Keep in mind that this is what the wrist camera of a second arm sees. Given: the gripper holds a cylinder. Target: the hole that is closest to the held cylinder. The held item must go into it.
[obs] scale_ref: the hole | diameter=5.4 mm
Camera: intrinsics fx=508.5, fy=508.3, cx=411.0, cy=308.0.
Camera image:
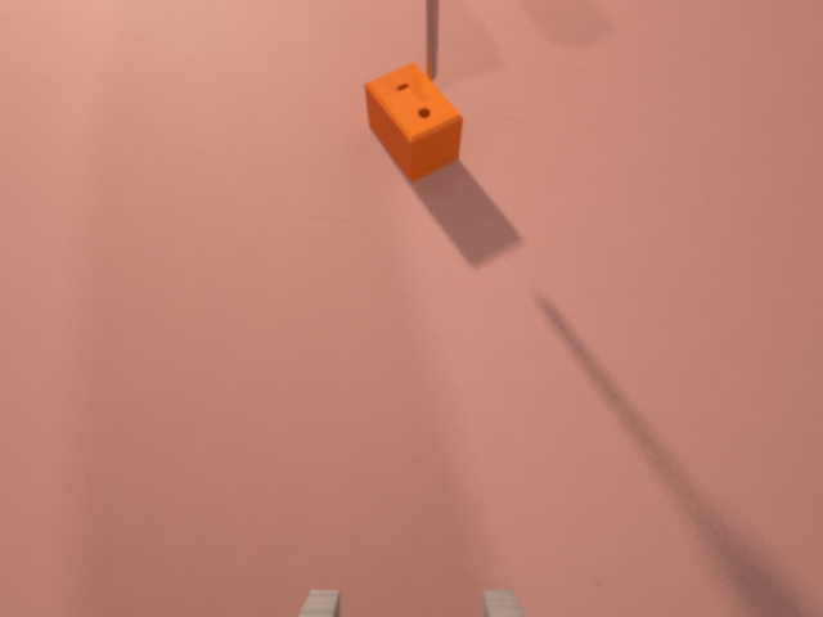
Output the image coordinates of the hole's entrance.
[424, 112]

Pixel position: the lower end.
[431, 78]

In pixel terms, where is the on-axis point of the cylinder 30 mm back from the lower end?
[432, 9]

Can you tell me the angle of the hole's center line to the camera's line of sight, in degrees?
46°

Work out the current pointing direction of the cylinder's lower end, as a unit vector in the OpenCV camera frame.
[0.03, 0.40, 0.92]

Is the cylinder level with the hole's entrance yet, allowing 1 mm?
no

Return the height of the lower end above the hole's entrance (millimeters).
16.5 mm

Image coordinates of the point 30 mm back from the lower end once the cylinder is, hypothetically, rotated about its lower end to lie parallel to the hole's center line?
[434, 8]

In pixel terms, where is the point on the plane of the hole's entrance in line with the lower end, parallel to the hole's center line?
[430, 109]

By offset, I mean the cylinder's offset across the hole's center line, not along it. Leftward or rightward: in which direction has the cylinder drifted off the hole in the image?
Rightward

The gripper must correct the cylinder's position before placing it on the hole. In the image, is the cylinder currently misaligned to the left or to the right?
To the right

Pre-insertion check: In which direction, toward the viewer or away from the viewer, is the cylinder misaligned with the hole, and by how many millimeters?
Away from the viewer, 2.0 mm

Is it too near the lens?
No
